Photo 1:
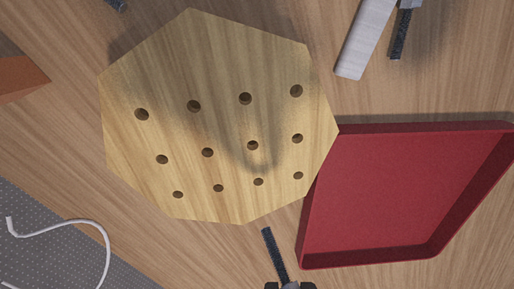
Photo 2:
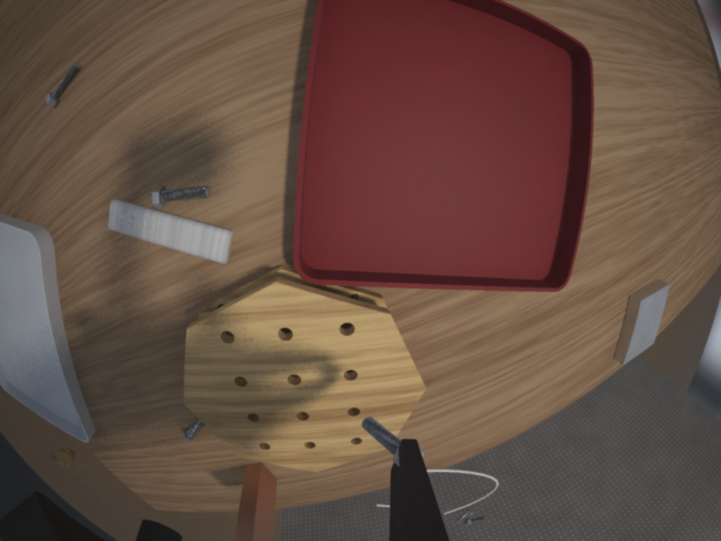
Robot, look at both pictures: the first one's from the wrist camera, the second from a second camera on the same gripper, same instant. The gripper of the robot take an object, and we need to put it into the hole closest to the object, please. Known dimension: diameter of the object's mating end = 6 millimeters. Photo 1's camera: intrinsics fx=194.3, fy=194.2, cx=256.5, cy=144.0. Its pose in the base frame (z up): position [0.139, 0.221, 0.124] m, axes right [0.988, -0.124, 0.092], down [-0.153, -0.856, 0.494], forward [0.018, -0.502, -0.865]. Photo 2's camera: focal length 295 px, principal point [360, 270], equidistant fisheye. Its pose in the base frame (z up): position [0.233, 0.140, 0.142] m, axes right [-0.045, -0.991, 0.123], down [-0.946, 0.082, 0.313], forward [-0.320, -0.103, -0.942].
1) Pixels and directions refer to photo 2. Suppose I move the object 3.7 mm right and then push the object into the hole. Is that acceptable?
Not yet. That move goes the wrong way. Tilt the object's rear end 24° left and 13° away from the camera, pivoting on its tip. Move the object 3.7 mm left. Then guide it straight in.
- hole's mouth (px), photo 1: [258, 181]
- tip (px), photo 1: [265, 228]
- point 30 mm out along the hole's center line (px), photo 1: [264, 219]
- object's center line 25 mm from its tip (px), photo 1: [286, 282]
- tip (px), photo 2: [367, 422]
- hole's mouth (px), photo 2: [350, 375]
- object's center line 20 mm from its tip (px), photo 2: [395, 446]
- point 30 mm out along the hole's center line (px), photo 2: [357, 418]
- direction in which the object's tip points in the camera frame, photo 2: [-0.48, -0.03, 0.88]
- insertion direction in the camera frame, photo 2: [-0.12, -0.31, 0.94]
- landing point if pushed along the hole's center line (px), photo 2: [358, 374]
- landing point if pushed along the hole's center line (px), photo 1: [258, 186]
